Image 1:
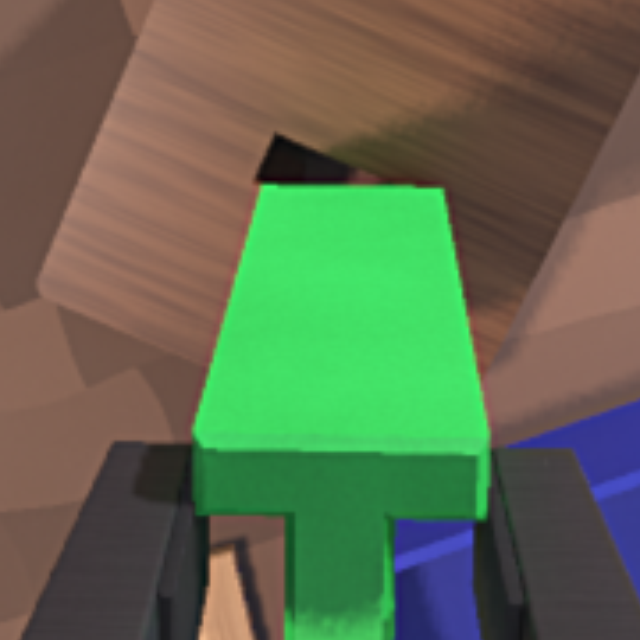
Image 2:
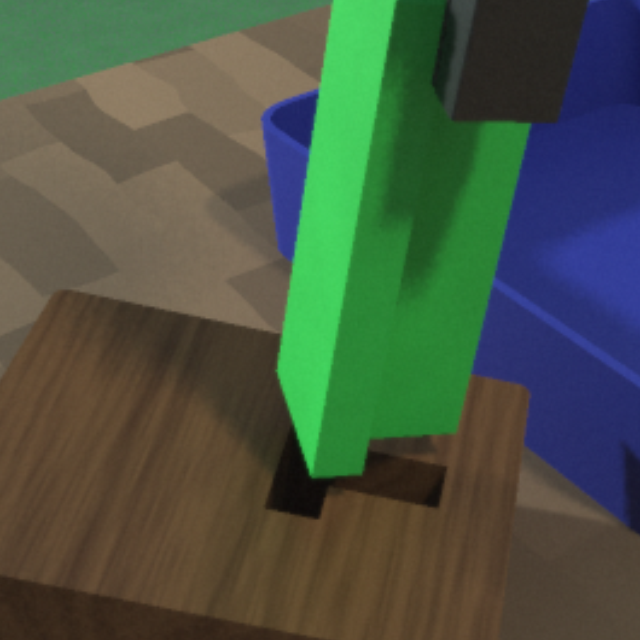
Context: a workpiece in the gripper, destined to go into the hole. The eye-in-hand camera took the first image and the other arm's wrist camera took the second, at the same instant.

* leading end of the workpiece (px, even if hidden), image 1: (351, 269)
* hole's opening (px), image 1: (320, 245)
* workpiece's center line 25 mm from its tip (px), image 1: (349, 324)
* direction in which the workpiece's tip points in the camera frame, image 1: [0.05, -0.23, 0.97]
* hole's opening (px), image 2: (362, 470)
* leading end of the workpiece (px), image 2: (371, 422)
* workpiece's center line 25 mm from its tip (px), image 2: (392, 315)
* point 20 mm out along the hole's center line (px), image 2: (378, 387)
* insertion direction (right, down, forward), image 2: [-0.21, 0.81, 0.55]
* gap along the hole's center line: 6.9 mm
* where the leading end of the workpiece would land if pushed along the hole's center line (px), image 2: (365, 450)
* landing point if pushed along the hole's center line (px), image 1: (351, 256)
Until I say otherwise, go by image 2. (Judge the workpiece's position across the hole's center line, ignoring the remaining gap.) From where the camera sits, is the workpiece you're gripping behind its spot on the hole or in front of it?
Behind
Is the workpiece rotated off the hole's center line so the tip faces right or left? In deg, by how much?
0°
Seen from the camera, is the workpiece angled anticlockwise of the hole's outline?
Yes
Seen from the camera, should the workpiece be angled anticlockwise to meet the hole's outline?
No
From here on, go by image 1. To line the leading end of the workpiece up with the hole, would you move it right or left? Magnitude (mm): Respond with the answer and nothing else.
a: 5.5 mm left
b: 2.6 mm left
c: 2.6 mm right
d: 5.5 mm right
a
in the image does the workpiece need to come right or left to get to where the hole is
left
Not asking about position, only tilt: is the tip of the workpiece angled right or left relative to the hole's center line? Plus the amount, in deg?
1° right
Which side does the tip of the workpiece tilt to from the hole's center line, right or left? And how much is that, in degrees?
1° right
